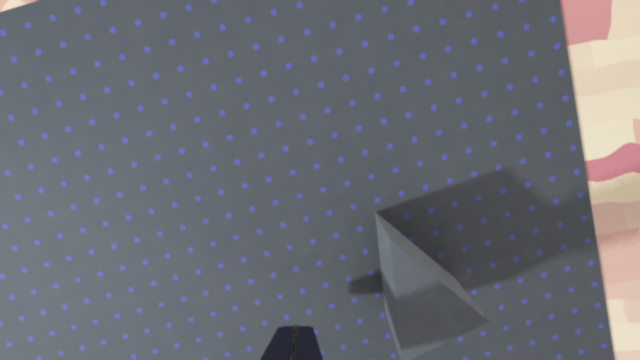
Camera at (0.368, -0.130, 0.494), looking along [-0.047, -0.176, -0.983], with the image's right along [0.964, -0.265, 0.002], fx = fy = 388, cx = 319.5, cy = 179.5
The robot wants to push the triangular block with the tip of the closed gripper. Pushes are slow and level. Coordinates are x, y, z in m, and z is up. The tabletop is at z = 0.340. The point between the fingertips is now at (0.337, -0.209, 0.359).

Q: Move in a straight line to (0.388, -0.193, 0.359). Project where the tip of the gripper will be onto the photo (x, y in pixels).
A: (418, 261)

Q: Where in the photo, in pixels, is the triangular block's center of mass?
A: (415, 286)

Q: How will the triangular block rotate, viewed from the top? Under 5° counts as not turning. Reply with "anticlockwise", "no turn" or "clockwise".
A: clockwise
